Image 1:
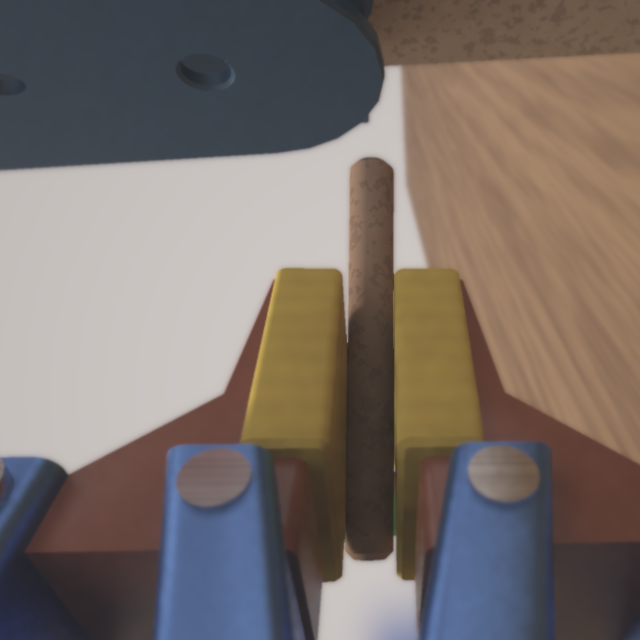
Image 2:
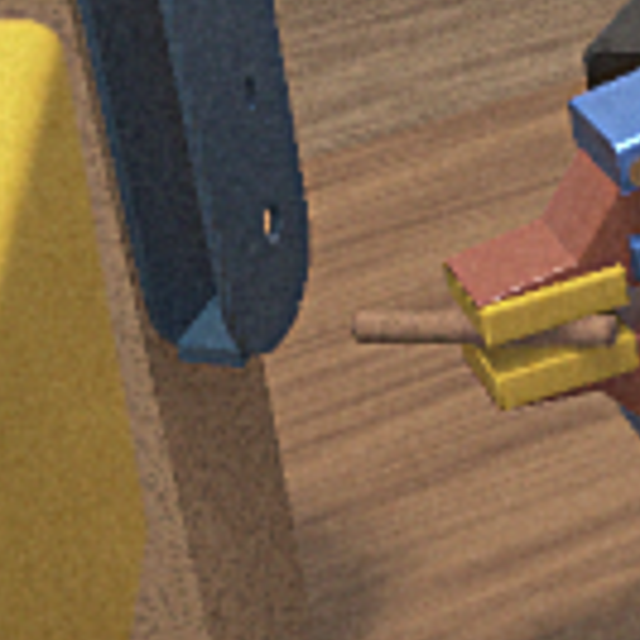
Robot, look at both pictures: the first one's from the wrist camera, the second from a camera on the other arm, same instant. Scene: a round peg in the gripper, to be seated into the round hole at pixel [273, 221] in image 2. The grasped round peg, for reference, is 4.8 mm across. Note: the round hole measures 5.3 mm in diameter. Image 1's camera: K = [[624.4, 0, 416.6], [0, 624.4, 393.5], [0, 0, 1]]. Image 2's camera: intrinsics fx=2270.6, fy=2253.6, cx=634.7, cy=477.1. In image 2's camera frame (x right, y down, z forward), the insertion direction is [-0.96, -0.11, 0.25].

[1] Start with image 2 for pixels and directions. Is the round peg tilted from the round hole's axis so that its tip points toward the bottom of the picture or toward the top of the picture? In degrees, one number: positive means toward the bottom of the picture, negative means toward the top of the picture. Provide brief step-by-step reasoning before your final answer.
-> Tip at (356, 327)
30 mm back along its center line: (542, 330)
If it were straight, that would be at (544, 345)
The difference has a component of 15.2 px toward the top of the picture
At about 6.7 px/mm, that's 15.2 / 6.7 = 2.3 mm
Its tail end leans asin(2.3 / 30) = 4° that way, so its tip points toward the bottom of the picture
=> +4
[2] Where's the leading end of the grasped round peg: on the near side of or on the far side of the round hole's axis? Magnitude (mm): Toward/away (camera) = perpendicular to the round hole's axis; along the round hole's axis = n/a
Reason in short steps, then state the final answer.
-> Image 2: tip at (356, 327), round hole at (273, 221)
Image 1: tip at (371, 164), round hole at (205, 73)
Let g be the gap along the axis, d the offset away from image 2's camera, and s the offset downward in image 2
s ≈ 14.7 mm
In image 2 it looks 13.5 mm out along the axis: 0.91 g + 0.41 d - 0.01 s = 13.5
In image 1 it looks 7.2 mm out along the axis: 0.82 g - 0.55 d + 0.18 s = 7.2
Solving: g = 11.2 mm, d = 8.4 mm
=> 8.4 mm to the far side
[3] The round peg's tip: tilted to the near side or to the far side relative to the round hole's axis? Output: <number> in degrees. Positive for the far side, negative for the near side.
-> +3
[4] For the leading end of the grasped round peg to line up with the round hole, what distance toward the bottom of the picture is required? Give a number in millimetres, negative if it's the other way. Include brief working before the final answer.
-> Tip at (356, 327), round hole at (273, 221)
Gap along the axis ≈ 11.2 mm
Pushed straight in, it lands at (288, 320)
Its miss has a component of 96.9 px toward the bottom of the picture
Scale that way ≈ 6.59 px/mm
Offset = 96.9 / 6.59 = 14.7 mm
=> -14.7
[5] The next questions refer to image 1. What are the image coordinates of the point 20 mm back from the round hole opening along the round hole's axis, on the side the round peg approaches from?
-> (214, 250)
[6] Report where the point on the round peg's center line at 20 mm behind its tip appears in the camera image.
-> (370, 345)
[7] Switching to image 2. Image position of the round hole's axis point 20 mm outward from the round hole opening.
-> (398, 232)
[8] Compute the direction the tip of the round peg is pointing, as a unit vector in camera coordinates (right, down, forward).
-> [-0.95, -0.03, 0.30]
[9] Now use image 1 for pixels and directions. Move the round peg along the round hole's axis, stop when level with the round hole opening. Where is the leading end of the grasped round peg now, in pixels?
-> (363, 69)
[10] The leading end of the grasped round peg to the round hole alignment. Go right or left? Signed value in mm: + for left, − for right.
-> +16.9
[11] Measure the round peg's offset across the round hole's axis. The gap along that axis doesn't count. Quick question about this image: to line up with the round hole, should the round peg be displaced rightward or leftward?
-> It should be displaced leftward.
